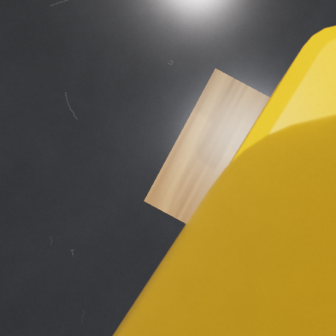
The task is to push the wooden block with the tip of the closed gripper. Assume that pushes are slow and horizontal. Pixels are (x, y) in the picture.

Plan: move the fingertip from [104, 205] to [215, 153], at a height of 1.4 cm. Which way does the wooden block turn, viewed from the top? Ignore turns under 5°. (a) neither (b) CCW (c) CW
b
